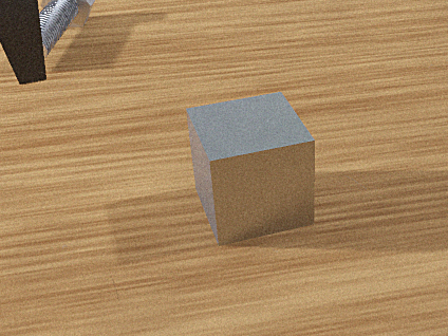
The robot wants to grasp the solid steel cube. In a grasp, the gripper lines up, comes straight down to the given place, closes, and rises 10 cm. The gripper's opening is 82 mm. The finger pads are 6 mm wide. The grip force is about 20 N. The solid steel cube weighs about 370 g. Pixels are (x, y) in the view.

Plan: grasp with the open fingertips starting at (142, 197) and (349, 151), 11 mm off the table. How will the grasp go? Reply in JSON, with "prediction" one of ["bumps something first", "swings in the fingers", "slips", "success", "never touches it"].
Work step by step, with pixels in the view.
Way in: clear.
The fingers overlap it by 25 mm from their tips.
Width at the pads: 36 mm
Once gripped, the pads press on it head-on.
Weight: about 370 g
Center of mass: (250, 166), 6 mm horizontally from the middle of where it's gripped
The pads can hold that.
Answer: {"prediction": "success"}
